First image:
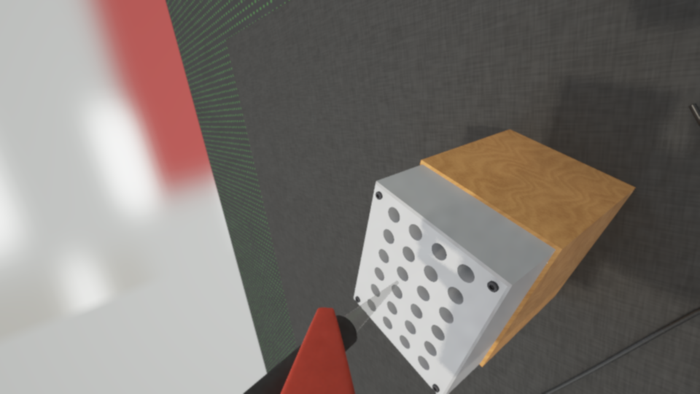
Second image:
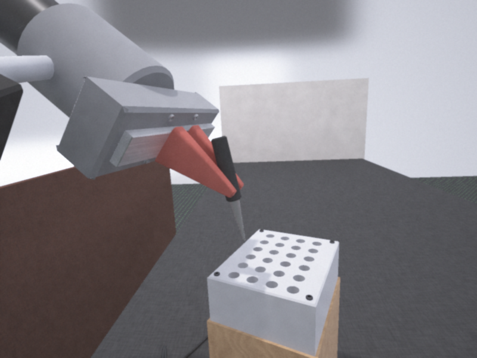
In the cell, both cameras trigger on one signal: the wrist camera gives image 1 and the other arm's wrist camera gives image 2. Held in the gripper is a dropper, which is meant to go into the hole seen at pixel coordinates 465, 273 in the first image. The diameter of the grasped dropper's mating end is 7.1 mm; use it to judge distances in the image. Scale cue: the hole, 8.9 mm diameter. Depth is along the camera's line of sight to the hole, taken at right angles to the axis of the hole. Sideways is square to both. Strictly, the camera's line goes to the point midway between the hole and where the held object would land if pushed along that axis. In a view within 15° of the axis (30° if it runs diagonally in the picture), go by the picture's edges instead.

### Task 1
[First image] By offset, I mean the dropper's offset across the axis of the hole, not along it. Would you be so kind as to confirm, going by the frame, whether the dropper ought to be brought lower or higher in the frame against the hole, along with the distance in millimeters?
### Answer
Lower, 12 mm
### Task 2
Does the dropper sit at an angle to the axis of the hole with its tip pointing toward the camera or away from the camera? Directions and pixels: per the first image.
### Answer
Away
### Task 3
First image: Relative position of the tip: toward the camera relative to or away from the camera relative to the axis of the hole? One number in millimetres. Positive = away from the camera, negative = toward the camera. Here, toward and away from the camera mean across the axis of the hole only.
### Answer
2
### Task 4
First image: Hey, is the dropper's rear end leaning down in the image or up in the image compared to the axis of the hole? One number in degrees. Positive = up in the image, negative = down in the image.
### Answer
-8
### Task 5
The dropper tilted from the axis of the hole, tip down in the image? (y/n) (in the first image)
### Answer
No
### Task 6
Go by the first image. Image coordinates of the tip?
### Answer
(397, 282)
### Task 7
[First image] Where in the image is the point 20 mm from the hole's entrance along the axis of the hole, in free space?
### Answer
(436, 293)
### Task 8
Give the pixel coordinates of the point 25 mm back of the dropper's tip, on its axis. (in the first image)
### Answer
(358, 317)
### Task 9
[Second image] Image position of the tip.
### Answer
(244, 240)
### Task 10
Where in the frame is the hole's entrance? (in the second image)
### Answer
(233, 275)
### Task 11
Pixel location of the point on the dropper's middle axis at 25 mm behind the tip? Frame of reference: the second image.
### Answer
(236, 207)
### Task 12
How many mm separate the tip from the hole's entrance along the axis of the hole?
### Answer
32 mm
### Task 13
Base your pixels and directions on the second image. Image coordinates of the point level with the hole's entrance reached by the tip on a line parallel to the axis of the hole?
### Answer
(246, 280)
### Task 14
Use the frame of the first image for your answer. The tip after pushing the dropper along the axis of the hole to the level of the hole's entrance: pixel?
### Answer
(446, 252)
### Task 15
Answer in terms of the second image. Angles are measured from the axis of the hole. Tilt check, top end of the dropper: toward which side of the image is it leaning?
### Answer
Left
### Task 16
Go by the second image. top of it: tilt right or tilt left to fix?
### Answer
right
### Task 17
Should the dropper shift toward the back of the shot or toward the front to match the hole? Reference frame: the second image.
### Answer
Toward the back
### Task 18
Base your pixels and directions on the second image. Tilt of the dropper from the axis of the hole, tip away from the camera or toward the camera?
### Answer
Toward
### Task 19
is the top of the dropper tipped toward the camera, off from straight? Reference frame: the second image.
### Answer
no
